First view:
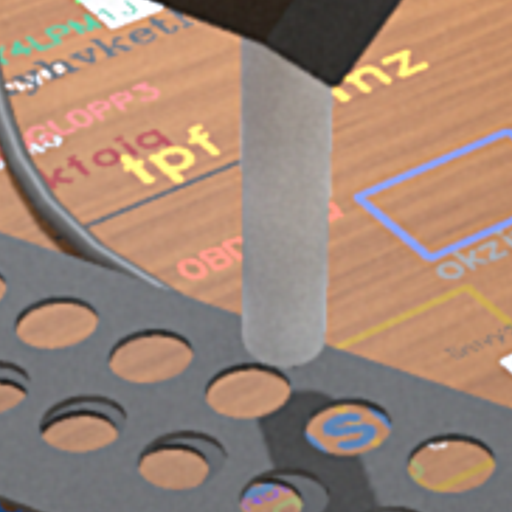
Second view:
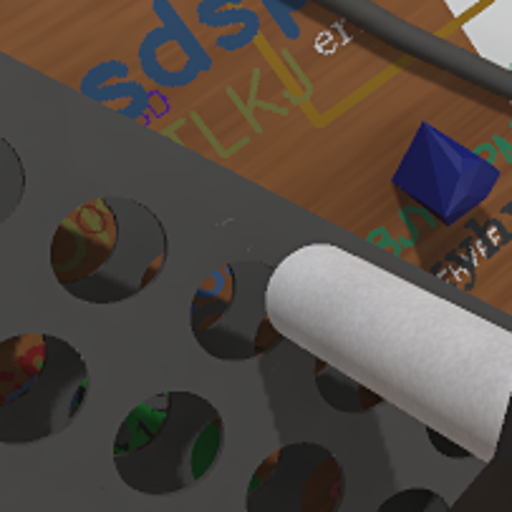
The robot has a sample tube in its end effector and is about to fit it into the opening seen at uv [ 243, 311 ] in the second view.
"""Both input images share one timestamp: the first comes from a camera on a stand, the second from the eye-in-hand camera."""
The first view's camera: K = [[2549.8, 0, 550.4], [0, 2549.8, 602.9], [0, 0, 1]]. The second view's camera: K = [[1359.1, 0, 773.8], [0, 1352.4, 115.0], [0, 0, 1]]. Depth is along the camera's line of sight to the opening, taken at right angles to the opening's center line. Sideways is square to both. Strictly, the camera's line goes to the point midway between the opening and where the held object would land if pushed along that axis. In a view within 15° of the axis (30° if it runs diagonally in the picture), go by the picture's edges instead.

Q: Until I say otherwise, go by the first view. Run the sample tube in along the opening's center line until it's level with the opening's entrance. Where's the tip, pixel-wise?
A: x=287, y=376
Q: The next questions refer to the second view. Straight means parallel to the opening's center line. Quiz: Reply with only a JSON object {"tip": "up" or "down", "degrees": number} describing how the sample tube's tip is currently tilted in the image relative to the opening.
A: {"tip": "up", "degrees": 6}
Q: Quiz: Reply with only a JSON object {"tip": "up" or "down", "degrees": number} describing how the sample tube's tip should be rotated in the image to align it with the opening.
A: {"tip": "down", "degrees": 6}
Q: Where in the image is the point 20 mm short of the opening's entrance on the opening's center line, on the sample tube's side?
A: x=292, y=330
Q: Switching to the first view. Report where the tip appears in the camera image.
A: x=283, y=339
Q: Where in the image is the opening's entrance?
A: x=247, y=390
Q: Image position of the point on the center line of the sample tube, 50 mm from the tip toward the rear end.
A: x=286, y=122
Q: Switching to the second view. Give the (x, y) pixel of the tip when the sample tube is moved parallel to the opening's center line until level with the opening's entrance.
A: x=290, y=284
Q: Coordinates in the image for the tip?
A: x=311, y=291
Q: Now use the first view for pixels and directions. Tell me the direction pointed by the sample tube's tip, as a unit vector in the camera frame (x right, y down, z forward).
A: [-0.09, 0.59, 0.80]
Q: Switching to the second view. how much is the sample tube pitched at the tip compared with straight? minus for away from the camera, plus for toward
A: +9°
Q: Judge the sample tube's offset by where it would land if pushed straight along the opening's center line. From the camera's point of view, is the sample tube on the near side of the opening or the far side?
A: The far side.
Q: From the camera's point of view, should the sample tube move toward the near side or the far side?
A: Toward the near side.
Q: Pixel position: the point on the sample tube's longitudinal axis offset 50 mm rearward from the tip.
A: x=507, y=399
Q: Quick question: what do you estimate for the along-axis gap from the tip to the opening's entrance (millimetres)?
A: 8.2 mm
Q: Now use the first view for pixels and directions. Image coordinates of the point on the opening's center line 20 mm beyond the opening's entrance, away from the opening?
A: x=236, y=298
